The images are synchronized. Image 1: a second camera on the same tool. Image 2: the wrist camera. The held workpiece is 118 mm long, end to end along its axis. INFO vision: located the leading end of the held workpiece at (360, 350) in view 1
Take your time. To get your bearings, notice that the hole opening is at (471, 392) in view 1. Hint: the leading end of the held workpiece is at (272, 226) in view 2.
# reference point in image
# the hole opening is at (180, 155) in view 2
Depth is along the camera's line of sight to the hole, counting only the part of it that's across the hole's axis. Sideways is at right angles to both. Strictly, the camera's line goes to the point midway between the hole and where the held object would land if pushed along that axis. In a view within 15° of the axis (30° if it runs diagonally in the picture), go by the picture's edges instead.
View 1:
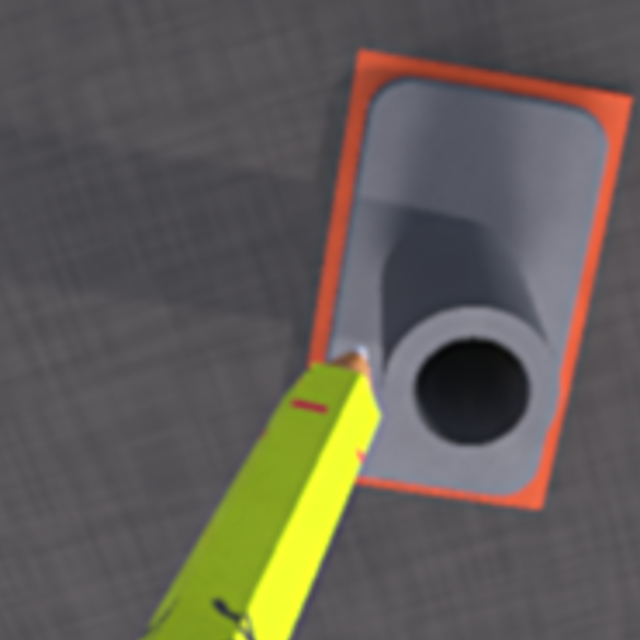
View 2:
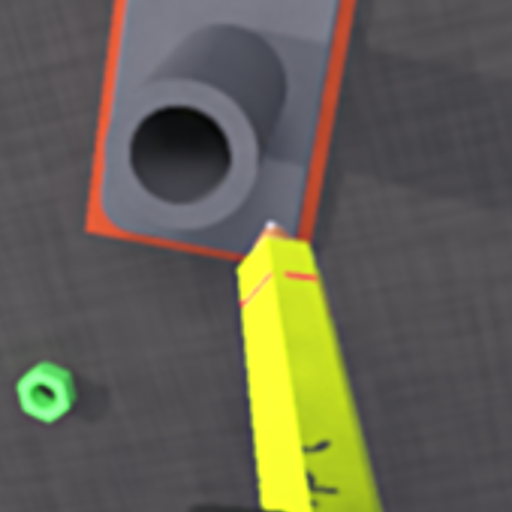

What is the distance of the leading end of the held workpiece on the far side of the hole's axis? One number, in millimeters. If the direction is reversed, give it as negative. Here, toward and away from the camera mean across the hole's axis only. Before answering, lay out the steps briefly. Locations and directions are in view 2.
View 2: leading end at (272, 226), hole at (180, 155)
View 1: leading end at (360, 350), hole at (471, 392)
Let g be the gap along the axis, d the offset away from view 2's camera, and s the offset to the right in view 2
s ≈ 16.2 mm
In view 2 it looks 1.5 mm out along the axis: 0.33 g + 0.94 d - 0.13 s = 1.5
In view 1 it looks -7.4 mm out along the axis: 0.37 g - 0.75 d - 0.54 s = -7.4
Solving: g = 6.7 mm, d = 1.5 mm
=> 1.5
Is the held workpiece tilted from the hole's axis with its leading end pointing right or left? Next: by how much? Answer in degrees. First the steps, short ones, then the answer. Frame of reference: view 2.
Leading end at (272, 226)
50 mm back along its center line: (301, 386)
If it were straight, that would be at (221, 384)
The difference has a component of 72.2 px right
At about 9.62 px/mm, that's 72.2 / 9.62 = 7.5 mm
Its rear end leans asin(7.5 / 50) = 9° that way, so its leading end points left
=> 9° left
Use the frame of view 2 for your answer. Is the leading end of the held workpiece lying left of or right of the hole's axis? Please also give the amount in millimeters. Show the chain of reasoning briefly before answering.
Leading end at (272, 226), hole at (180, 155)
Gap along the axis ≈ 6.6 mm
Pushed straight in, it lands at (277, 211)
Its miss has a component of 111.6 px right
Scale that way ≈ 6.89 px/mm
Offset = 111.6 / 6.89 = 16.2 mm
=> 16.2 mm right
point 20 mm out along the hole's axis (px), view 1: (483, 456)
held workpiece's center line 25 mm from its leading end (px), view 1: (320, 429)
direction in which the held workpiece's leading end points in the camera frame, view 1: [0.16, -0.36, 0.92]
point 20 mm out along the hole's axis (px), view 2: (153, 197)
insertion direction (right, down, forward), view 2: [0.08, -0.30, 0.95]
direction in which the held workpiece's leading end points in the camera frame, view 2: [-0.08, -0.30, 0.95]
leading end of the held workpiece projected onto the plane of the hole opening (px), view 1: (360, 332)
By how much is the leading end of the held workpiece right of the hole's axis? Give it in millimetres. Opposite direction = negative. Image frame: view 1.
-13.3
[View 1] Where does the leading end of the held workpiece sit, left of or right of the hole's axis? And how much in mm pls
13.3 mm left
